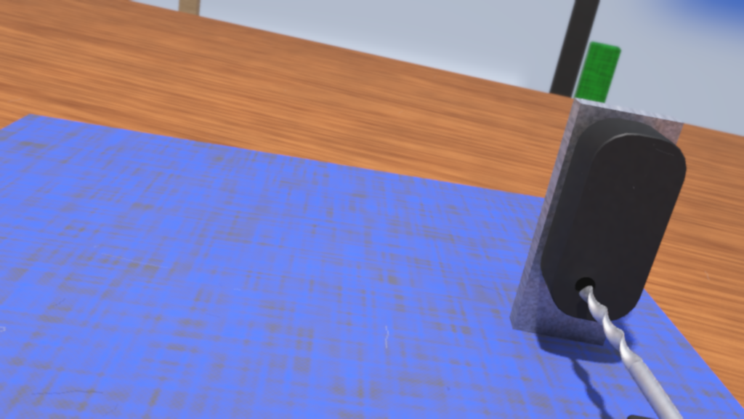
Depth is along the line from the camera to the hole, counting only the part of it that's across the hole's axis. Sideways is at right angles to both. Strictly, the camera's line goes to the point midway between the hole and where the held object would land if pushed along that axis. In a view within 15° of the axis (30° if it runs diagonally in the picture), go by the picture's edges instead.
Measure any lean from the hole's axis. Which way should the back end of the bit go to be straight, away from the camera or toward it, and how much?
Toward the camera, 7 degrees.
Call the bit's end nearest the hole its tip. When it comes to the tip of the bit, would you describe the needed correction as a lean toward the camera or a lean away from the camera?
Away
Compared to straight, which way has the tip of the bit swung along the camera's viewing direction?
Toward the camera
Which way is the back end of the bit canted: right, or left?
It's canted right.
